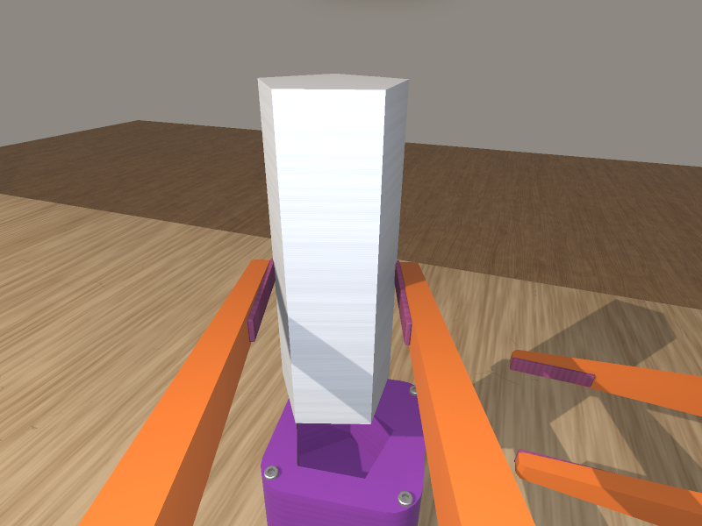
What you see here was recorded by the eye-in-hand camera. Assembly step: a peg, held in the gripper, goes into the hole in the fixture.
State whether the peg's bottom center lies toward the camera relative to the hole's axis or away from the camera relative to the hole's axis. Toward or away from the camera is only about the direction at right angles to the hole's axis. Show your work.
Bottom at x=335, y=386, hole at x=340, y=434
Gap along the axis ≈ 27.5 mm
Pushed straight in, it lands at x=335, y=443
Its miss has a component of 8.6 px toward the camera
Scale that way ≈ 2.17 px/mm
Offset = 8.6 / 2.17 = 4.0 mm
Answer: Toward

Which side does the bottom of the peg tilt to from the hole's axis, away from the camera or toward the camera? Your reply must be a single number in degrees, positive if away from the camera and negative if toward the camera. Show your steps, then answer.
If it were straight, the peg would be seen about 47° from end-on
It's seen about 46° from end-on
Its back end leans 47 - 46 = 1° toward the camera, so its bottom points away from the camera
Answer: 1

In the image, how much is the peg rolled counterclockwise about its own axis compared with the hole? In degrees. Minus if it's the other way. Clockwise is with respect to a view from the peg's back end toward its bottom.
11

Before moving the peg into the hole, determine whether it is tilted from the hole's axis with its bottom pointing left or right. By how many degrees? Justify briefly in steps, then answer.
Bottom at x=335, y=386
50 mm back along its center line: x=333, y=255
If it were straight, that would be at x=335, y=253
The difference has a component of 1.2 px left
At about 3.48 px/mm, that's 1.2 / 3.48 = 0.3 mm
Its back end leans asin(0.3 / 50) = 0° that way
Answer: 0 deg
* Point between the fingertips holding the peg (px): x=335, y=268
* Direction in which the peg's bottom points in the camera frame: [-0.01, 0.88, 0.47]
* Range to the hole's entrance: 17.7 cm
